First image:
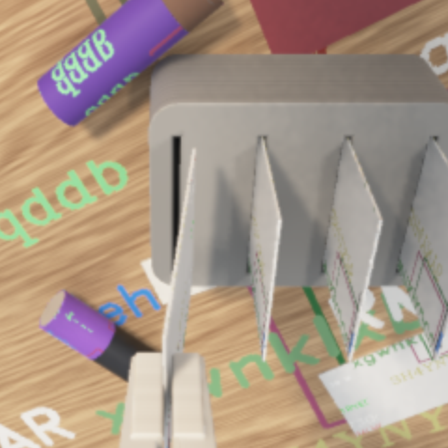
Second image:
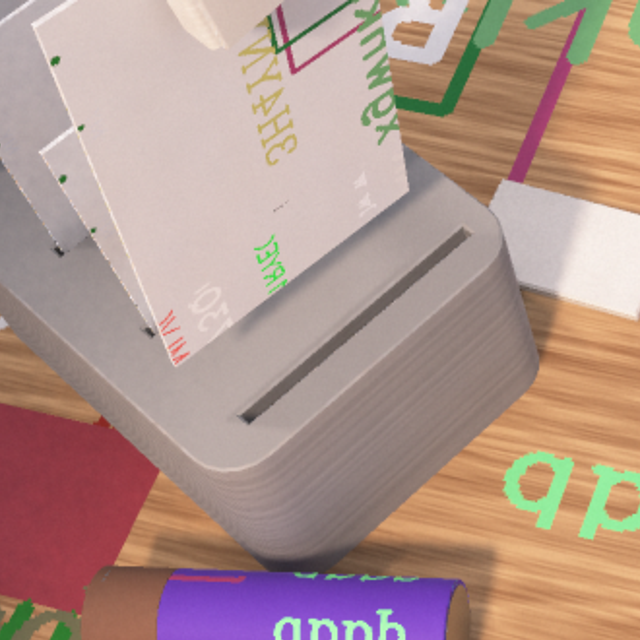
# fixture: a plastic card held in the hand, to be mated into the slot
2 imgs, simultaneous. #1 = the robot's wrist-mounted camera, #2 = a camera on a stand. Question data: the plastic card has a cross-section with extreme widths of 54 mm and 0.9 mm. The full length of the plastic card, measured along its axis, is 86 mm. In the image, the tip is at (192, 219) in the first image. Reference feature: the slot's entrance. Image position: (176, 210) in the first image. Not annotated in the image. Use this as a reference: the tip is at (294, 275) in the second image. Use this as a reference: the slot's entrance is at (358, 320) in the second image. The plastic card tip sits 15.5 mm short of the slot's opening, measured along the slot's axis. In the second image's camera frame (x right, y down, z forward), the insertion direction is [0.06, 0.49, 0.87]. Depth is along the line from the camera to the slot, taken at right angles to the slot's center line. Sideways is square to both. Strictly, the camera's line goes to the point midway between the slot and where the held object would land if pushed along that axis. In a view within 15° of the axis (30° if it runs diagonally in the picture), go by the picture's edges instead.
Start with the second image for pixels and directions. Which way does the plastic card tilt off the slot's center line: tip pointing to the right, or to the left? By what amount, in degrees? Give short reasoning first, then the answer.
Tip at (294, 275)
50 mm back along its center line: (245, 92)
If it were straight, that would be at (205, 87)
The difference has a component of 34.0 px to the right
At about 6.59 px/mm, that's 34.0 / 6.59 = 5.2 mm
Its back end leans asin(5.2 / 50) = 6° that way, so its tip points to the left
Answer: left, 6°

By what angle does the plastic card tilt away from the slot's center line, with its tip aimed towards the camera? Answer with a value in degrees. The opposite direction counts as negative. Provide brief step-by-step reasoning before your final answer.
Tip at (294, 275)
50 mm back along its center line: (245, 92)
If it were straight, that would be at (205, 87)
The difference has a component of 17.8 px nearer to the camera
At about 4.79 px/mm, that's 17.8 / 4.79 = 3.7 mm
Its back end leans asin(3.7 / 50) = 4° that way, so its tip points further from the camera
Answer: -4

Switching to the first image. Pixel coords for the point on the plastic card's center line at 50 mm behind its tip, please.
(178, 318)

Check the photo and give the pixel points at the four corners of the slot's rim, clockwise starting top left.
(173, 137), (180, 137), (179, 273), (172, 273)

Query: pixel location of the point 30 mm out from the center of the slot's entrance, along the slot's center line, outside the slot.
(177, 256)

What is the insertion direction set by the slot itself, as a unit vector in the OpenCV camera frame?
[0.00, -0.66, 0.75]

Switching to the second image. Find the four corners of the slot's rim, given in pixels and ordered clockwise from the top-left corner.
(239, 413), (461, 225), (471, 232), (248, 422)

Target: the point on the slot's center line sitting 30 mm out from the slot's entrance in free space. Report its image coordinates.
(315, 223)

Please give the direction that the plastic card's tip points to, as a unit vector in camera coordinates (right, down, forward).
[-0.06, 0.47, 0.88]

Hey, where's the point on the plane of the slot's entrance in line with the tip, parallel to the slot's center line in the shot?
(317, 323)

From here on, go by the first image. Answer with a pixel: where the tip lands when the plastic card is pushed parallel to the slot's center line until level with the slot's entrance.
(191, 196)

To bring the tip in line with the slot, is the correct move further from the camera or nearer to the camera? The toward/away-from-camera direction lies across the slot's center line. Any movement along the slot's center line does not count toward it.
further

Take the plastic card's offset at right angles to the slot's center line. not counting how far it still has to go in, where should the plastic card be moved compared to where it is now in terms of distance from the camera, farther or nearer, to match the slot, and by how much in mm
farther, 5.2 mm

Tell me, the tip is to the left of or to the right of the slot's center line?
right
